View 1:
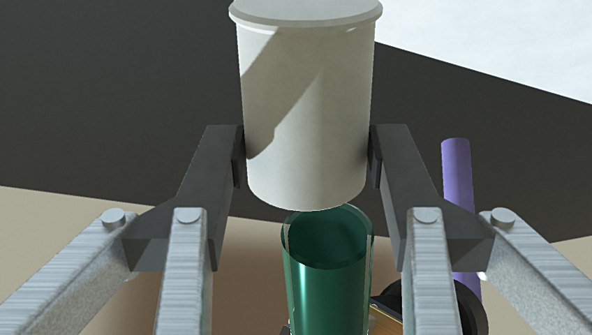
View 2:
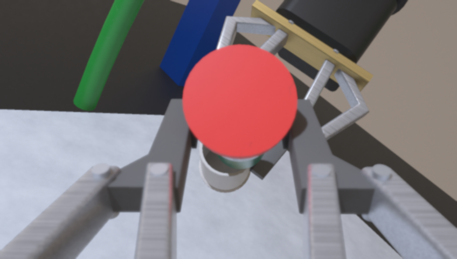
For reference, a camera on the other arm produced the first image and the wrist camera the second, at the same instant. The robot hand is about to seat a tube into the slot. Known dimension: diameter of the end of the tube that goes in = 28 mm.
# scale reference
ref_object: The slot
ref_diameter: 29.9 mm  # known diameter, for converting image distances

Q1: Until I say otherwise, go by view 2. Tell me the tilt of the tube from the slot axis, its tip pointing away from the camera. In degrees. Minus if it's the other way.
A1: +10

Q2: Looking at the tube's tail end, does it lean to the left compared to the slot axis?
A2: Yes

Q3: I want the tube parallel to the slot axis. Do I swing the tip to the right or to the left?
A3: Left

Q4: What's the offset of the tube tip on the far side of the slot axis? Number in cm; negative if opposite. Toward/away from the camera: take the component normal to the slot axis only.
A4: -0.1
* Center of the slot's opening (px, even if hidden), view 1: (306, 177)
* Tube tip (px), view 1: (327, 230)
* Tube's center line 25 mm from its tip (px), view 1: (328, 281)
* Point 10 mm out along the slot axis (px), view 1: (306, 206)
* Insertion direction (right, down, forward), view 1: [-0.02, -0.86, -0.51]
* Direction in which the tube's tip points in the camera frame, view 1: [-0.05, -0.76, -0.65]
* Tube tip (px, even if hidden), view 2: (240, 143)
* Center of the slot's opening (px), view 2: (227, 148)
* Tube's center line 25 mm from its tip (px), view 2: (240, 136)
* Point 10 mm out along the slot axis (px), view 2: (228, 143)
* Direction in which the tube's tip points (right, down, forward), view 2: [0.03, 0.16, 0.99]
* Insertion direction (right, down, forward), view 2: [-0.04, 0.31, 0.95]
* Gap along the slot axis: 1.7 cm
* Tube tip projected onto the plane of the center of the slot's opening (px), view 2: (238, 151)
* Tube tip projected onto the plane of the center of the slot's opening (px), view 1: (328, 181)

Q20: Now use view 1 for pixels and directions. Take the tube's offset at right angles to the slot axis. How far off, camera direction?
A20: 2 mm too close to the camera.

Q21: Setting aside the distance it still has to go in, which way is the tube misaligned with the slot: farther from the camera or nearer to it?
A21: Nearer
